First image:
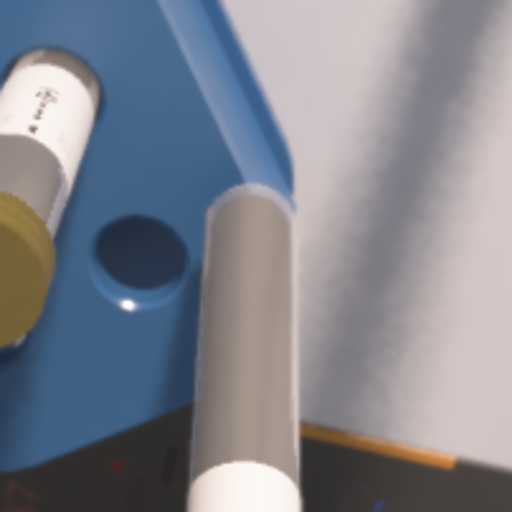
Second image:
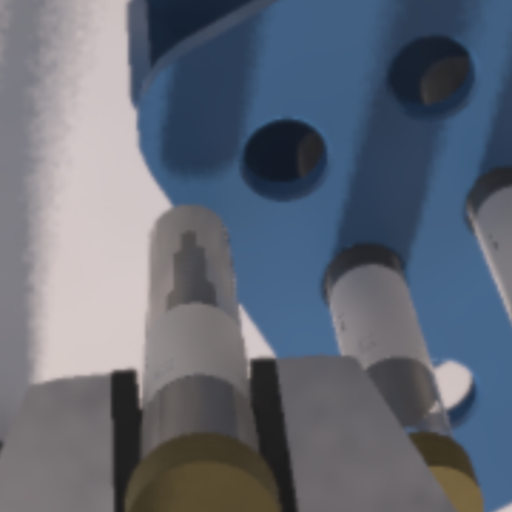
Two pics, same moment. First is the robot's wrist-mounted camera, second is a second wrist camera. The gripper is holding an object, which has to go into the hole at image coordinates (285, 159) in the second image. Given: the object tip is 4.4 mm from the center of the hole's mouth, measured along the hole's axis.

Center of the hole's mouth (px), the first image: [138, 262]
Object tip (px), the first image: [251, 218]
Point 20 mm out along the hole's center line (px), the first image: [120, 345]
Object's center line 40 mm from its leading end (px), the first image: [244, 494]
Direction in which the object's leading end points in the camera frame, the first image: [0.00, -0.70, 0.71]
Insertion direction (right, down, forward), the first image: [0.01, -0.51, 0.86]
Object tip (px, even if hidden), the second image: [189, 241]
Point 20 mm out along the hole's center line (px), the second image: [303, 240]
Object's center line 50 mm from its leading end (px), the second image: [196, 384]
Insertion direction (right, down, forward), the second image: [-0.10, -0.43, 0.90]
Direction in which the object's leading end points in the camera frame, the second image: [-0.07, -0.20, 0.98]
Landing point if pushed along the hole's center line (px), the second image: [187, 223]
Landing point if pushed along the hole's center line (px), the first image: [252, 203]
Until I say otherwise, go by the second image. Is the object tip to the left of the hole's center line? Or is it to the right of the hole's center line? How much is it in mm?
Left, 12.8 mm
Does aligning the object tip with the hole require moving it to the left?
No
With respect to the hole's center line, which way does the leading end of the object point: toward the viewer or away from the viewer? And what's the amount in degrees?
Away, 14°
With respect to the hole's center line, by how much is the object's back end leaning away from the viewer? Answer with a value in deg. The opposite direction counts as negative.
-14
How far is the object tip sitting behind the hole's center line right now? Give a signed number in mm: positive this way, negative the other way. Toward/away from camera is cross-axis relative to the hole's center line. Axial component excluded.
6.5
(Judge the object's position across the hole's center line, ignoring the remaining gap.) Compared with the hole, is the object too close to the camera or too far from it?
Too far
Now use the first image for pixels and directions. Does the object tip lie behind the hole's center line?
No
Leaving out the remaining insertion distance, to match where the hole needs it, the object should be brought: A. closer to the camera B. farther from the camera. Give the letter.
B
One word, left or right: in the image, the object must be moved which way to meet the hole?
left
